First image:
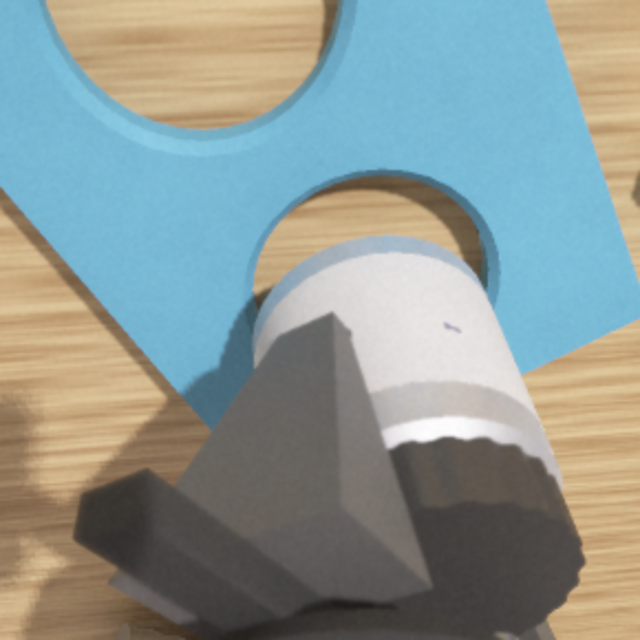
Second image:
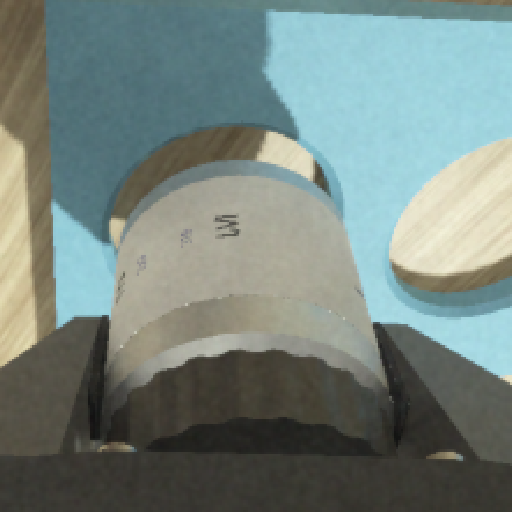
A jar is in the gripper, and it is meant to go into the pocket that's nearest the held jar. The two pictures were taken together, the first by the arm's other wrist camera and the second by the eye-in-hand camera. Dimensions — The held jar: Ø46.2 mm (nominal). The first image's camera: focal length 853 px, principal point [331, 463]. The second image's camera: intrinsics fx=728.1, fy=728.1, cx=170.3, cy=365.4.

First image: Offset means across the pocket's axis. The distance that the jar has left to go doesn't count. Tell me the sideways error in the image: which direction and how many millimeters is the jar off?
Left, 2.5 mm
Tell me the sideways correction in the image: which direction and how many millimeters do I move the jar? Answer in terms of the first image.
Right, 2.5 mm
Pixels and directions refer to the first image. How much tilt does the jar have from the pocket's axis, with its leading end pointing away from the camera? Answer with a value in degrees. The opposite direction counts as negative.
-7
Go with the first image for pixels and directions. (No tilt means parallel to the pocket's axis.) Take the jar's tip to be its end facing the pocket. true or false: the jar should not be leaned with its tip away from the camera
false
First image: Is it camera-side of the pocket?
No.
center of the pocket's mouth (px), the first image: [373, 295]
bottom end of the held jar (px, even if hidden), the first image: [369, 331]
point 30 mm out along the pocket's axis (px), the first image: [397, 381]
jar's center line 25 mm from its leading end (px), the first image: [393, 422]
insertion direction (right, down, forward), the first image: [-0.11, -0.66, 0.75]
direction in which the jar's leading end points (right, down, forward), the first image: [-0.14, -0.74, 0.66]
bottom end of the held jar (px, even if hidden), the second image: [231, 256]
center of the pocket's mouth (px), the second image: [223, 234]
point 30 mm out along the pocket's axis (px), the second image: [248, 332]
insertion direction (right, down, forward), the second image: [-0.11, -0.74, 0.66]
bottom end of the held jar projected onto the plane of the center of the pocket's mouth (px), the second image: [223, 224]
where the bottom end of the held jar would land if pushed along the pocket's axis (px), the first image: [362, 302]
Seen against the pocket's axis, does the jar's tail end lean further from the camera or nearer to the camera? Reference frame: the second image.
nearer
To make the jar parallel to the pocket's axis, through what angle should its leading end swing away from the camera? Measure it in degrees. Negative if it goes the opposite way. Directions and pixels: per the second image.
-4
